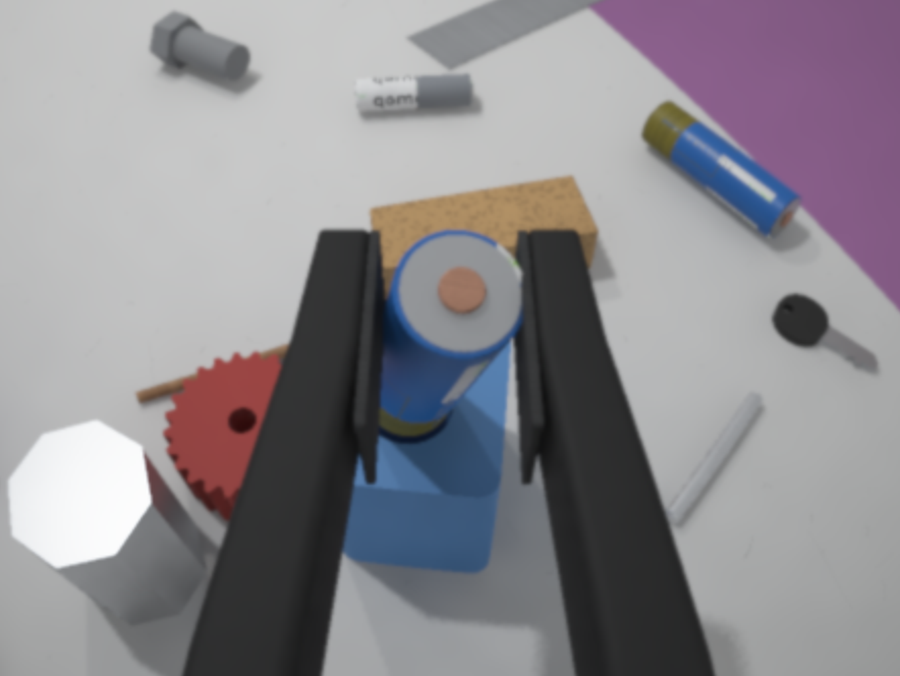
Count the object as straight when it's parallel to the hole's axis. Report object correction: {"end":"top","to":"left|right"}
{"end":"top","to":"left"}
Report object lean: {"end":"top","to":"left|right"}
{"end":"top","to":"right"}
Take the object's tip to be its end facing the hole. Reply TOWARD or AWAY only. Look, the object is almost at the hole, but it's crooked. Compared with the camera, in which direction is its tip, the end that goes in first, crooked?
AWAY
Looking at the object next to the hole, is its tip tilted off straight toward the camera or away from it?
Its tip is tilted off away from the camera.
